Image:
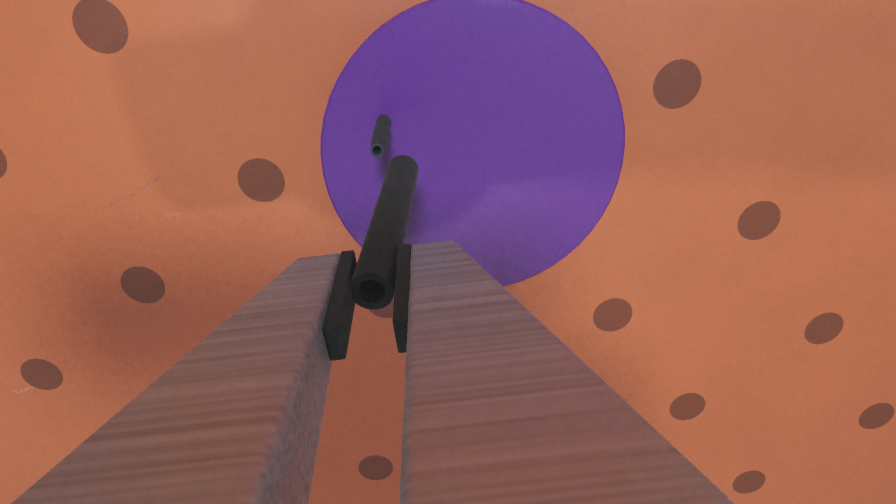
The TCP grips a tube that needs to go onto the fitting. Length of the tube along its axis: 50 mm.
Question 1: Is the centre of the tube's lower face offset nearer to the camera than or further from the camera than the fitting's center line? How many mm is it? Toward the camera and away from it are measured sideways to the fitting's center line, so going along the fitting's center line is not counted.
Further, 3.1 mm

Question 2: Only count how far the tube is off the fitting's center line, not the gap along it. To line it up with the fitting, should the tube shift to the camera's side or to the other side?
the camera's side

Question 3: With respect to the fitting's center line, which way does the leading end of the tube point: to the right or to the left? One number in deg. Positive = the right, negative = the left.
4

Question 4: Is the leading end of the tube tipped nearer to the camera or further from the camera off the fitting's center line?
Nearer
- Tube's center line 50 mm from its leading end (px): (371, 290)
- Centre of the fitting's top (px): (377, 150)

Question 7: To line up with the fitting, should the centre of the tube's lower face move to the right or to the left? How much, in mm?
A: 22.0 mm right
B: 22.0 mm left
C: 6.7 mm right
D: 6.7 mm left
D
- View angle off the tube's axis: 24 deg
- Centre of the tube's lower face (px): (403, 168)
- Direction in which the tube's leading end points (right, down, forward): [0.03, -0.52, 0.85]
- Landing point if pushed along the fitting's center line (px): (403, 167)
